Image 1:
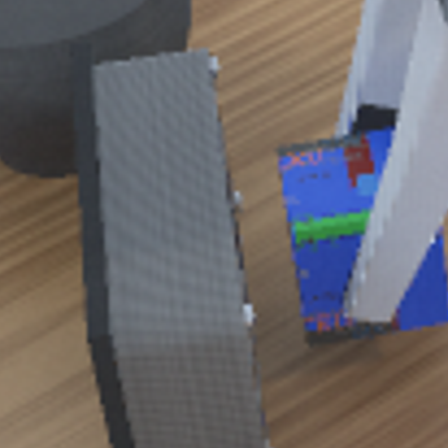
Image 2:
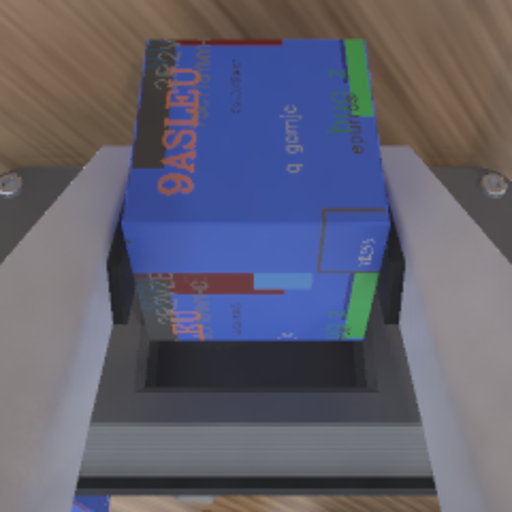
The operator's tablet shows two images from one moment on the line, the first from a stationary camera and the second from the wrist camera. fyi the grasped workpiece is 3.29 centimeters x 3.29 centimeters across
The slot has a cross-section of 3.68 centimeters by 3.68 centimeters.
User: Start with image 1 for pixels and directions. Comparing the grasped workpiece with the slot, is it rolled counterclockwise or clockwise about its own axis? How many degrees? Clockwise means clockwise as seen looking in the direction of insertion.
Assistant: 0°

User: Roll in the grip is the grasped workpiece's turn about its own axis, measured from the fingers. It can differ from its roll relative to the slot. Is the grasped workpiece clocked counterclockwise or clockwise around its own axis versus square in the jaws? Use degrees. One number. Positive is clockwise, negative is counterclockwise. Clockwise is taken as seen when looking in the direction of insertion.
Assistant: 0

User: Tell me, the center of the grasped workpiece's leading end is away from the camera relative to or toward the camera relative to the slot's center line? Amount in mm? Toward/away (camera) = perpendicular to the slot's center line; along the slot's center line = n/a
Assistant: 0 mm

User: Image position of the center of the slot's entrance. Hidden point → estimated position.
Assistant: x=239, y=255

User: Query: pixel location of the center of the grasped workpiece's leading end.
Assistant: x=292, y=246

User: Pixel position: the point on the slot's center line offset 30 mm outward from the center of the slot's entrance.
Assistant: x=372, y=232

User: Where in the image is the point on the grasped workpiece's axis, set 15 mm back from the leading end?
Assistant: x=358, y=235

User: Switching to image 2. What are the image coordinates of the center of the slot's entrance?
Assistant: x=255, y=282

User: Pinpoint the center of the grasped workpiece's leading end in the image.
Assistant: x=256, y=247

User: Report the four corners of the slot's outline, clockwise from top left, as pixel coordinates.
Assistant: x=162, y=197, x=349, y=197, x=368, y=383, x=143, y=383

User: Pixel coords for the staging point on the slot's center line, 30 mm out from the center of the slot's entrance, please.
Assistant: x=255, y=184

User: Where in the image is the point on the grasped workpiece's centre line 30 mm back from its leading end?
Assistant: x=256, y=134

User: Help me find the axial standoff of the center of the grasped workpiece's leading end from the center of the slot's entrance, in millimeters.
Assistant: 12 mm

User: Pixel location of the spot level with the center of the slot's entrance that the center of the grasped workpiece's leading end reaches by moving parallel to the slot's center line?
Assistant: x=256, y=282

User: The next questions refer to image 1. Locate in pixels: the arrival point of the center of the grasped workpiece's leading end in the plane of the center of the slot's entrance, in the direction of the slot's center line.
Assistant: x=239, y=255
